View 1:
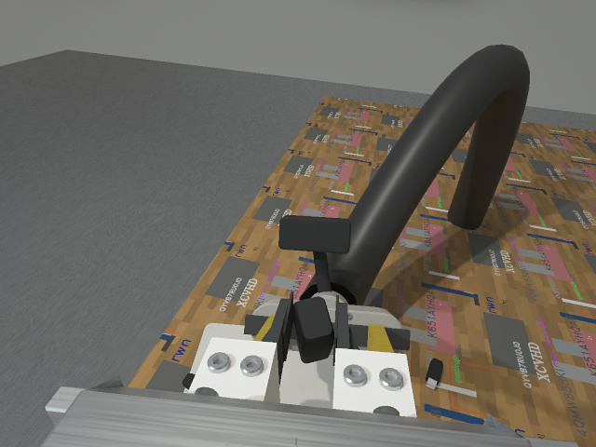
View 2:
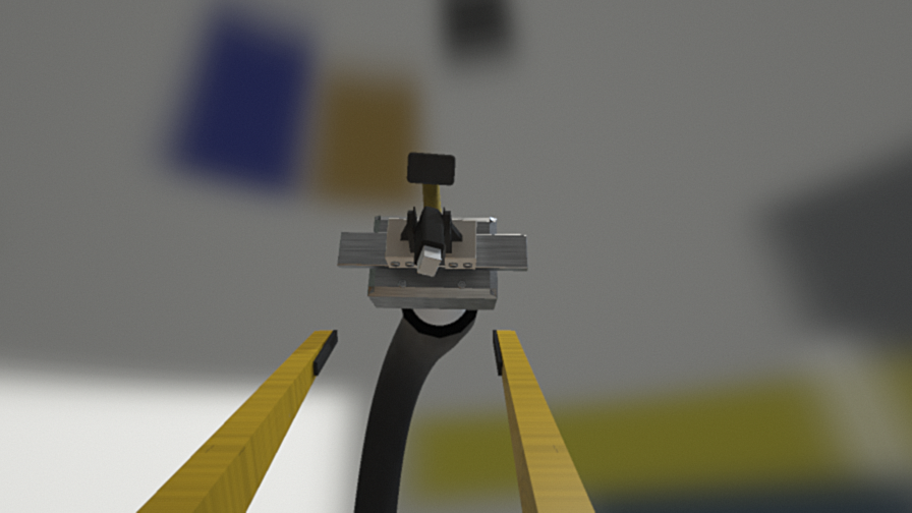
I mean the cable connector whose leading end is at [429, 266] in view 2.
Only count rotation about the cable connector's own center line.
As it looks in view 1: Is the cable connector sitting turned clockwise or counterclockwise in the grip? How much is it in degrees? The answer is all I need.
19 degrees counterclockwise
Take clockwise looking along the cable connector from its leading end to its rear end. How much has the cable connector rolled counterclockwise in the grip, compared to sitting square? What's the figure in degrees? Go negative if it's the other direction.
-19
